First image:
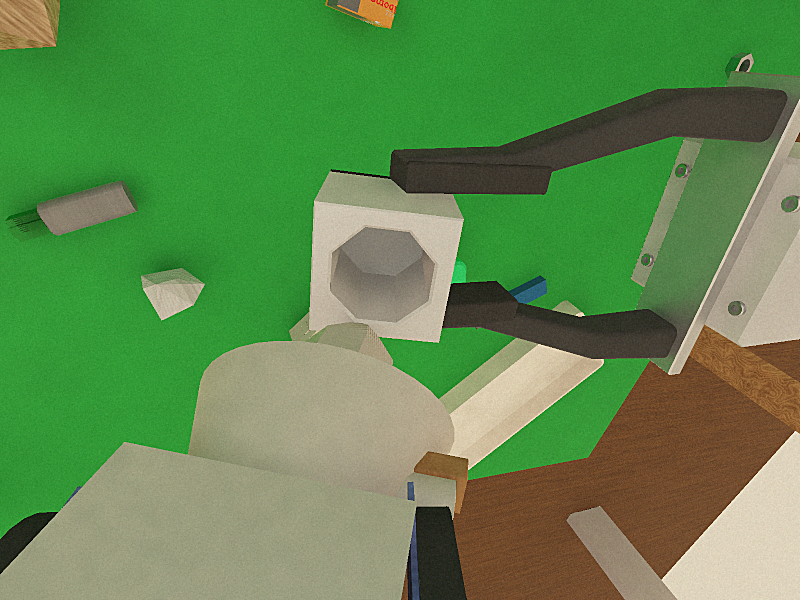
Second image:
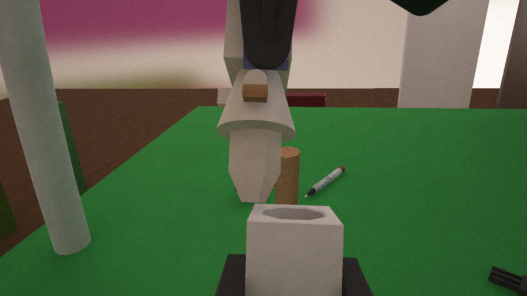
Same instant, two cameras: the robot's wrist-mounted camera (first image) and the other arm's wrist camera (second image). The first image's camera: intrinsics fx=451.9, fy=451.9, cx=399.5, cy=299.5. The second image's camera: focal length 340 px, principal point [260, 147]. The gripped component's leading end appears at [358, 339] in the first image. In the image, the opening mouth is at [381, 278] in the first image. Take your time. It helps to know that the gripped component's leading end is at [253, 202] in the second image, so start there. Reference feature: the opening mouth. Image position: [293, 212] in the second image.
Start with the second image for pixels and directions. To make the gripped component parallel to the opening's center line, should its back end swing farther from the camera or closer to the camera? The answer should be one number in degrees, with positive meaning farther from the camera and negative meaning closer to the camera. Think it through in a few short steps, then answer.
If it were straight, the gripped component would be seen about 80° from end-on
It's seen about 90° from end-on
Its back end leans 90 - 80 = 10° farther from the camera, so its tip points closer to the camera
So: -10
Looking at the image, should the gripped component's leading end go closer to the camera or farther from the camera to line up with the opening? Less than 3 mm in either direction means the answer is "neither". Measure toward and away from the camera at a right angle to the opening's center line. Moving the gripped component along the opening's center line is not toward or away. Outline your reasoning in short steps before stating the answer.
The second image: tip at [253, 202], opening at [293, 212]
The first image: tip at [358, 339], opening at [381, 278]
Let g be the gap along the axis, d the offset away from the second image's camera, and s the offset to the right in the second image
s ≈ -14.5 mm
In the second image it looks 2.9 mm out along the axis: 0.98 g + 0.2 d + 0.01 s = 2.9
In the first image it looks -4.6 mm across the axis (right is positive): -1.0 d + 0.05 s = -4.6
Solving: g = 2.3 mm, d = 3.9 mm
So: Closer
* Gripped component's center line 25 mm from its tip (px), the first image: [324, 414]
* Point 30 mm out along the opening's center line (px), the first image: [378, 361]
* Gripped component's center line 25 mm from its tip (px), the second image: [256, 136]
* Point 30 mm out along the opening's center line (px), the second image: [295, 128]
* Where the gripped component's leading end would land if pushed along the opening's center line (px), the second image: [253, 208]
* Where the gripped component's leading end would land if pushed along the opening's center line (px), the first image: [359, 334]
